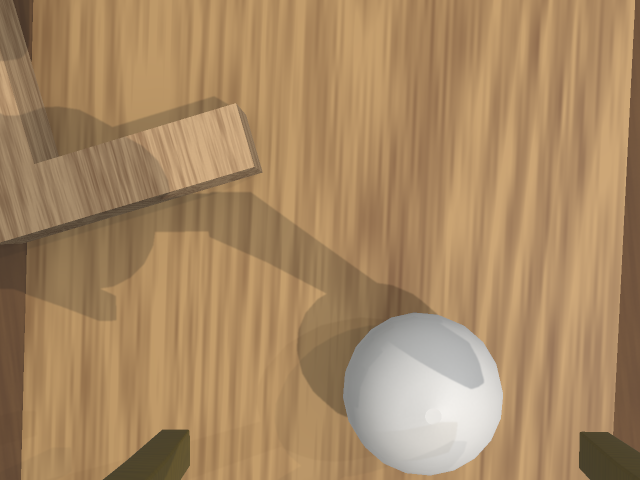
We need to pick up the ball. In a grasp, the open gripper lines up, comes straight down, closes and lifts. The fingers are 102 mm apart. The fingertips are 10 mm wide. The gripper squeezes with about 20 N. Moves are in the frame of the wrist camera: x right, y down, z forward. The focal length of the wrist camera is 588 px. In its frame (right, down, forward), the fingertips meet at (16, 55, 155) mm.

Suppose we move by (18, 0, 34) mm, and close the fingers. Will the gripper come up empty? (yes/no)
yes
